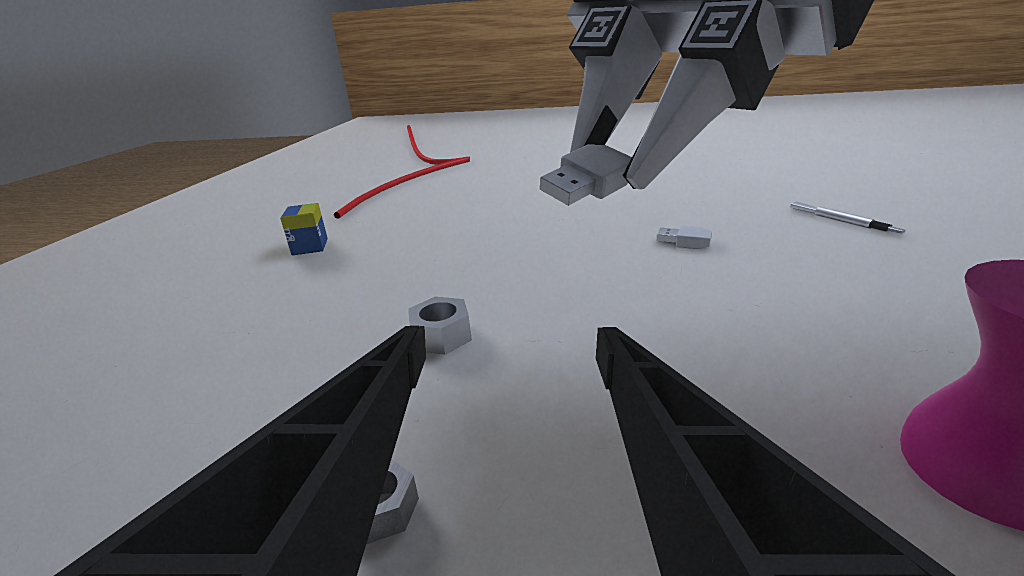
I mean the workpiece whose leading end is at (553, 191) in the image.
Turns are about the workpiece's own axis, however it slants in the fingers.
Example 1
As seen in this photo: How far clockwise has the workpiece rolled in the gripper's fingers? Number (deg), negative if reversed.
13
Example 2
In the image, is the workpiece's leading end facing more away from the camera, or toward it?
toward
